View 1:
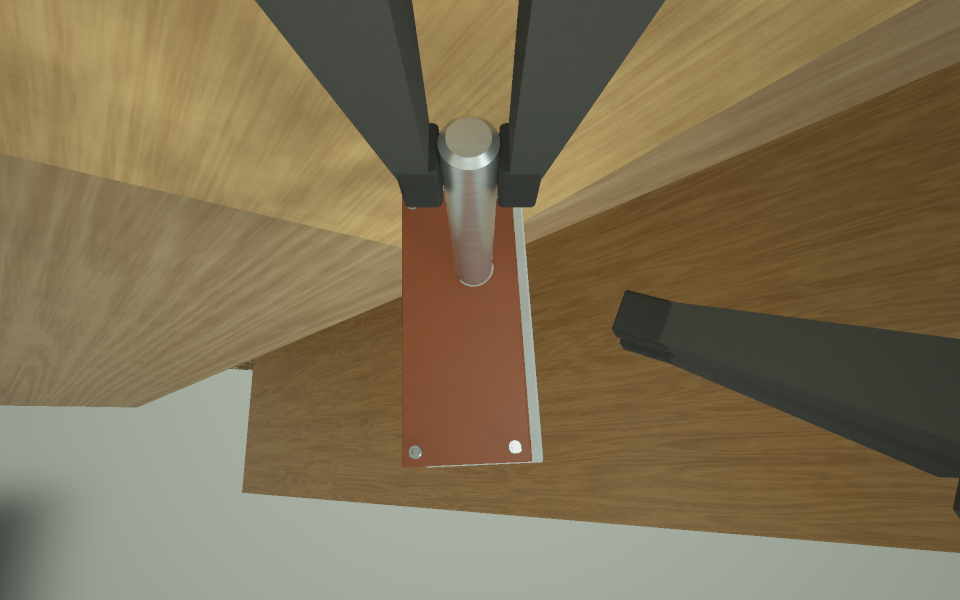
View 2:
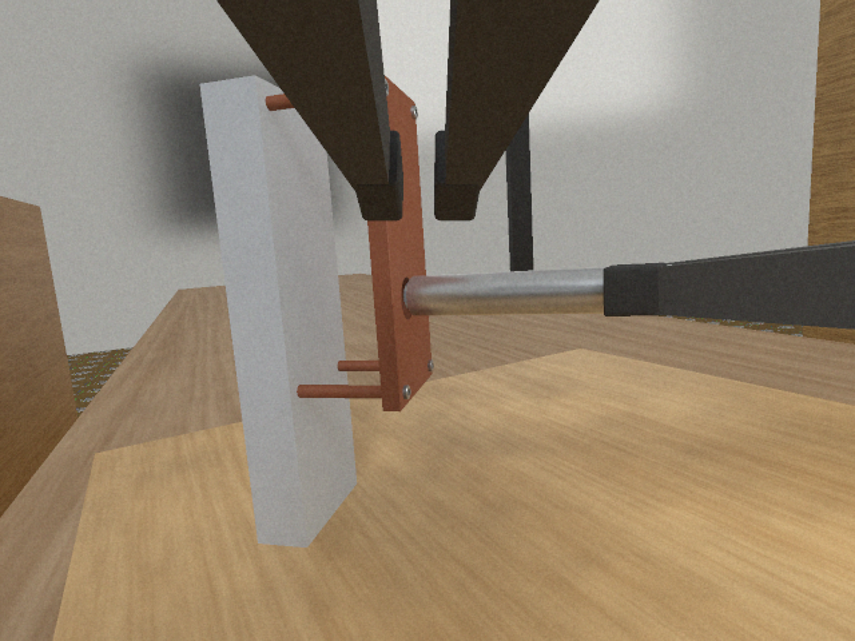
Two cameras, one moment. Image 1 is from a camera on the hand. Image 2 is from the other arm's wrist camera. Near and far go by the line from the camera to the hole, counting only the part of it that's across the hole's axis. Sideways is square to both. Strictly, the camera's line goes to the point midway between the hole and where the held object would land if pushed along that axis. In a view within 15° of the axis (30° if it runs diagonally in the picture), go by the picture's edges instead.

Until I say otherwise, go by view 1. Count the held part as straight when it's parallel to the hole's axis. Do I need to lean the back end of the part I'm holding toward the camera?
No.
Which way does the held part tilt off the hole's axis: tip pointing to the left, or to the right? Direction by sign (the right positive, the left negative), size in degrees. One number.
-8
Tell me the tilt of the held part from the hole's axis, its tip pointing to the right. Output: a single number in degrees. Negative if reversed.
-8
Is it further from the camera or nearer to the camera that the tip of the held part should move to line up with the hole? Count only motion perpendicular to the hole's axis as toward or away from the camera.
further
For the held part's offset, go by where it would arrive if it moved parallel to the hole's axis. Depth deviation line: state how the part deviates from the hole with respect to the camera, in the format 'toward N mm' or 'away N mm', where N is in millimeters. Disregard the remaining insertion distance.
toward 0.7 mm
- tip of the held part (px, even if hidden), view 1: (473, 269)
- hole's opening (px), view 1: (474, 268)
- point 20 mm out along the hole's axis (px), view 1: (465, 250)
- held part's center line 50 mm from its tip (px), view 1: (471, 216)
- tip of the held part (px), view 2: (410, 296)
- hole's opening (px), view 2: (407, 298)
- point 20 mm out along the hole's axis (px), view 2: (459, 296)
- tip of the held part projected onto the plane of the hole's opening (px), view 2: (407, 296)
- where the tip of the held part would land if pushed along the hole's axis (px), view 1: (474, 270)
